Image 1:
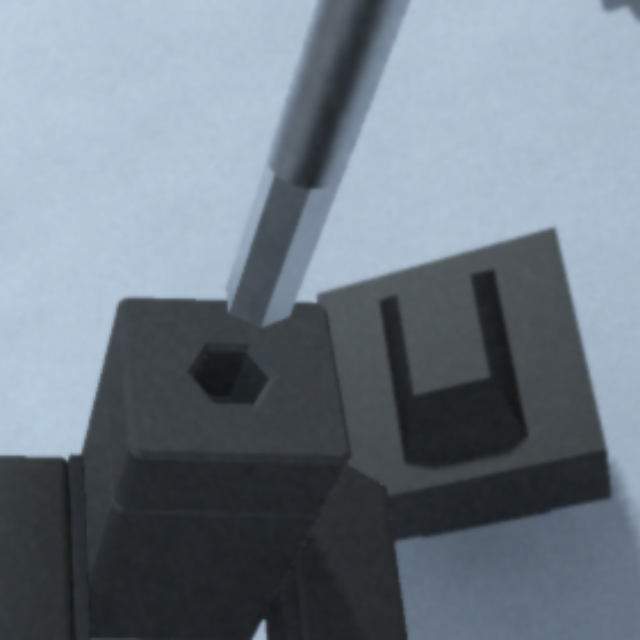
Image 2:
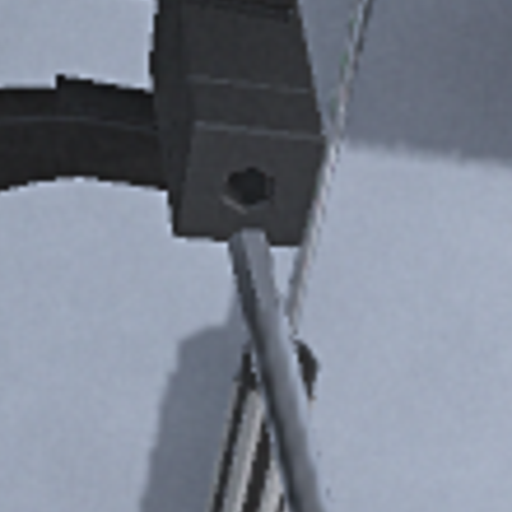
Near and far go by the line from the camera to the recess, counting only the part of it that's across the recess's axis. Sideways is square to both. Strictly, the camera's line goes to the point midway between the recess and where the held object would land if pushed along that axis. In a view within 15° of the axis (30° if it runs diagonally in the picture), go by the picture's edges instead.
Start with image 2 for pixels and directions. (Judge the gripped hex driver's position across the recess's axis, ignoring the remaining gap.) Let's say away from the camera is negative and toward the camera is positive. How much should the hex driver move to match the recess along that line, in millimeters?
-1 mm
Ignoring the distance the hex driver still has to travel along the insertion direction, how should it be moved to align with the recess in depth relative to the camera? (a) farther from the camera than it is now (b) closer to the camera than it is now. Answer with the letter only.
a
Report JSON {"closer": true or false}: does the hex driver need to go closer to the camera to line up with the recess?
{"closer": false}
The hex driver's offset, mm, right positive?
-1 mm
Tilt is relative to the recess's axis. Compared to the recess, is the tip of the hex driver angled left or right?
Left.
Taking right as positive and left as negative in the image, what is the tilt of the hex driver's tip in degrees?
-2.8°
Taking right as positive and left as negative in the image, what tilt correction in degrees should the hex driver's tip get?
2.8°
